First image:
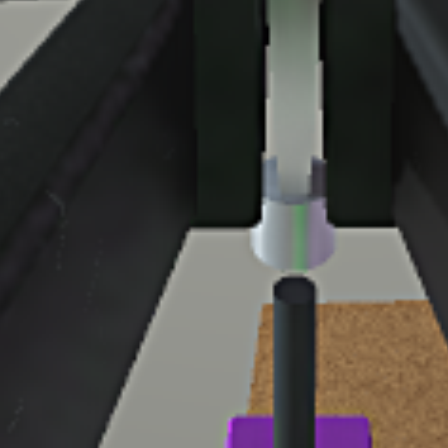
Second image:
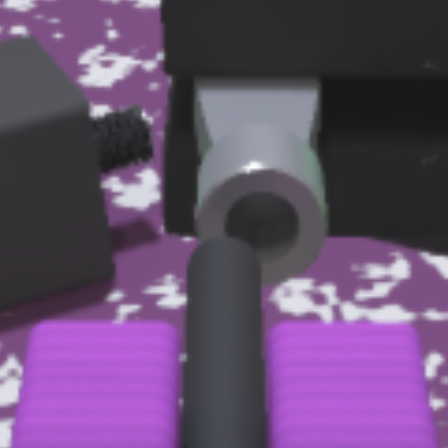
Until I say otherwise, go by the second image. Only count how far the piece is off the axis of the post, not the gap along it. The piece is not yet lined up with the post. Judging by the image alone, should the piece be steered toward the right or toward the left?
Toward the left
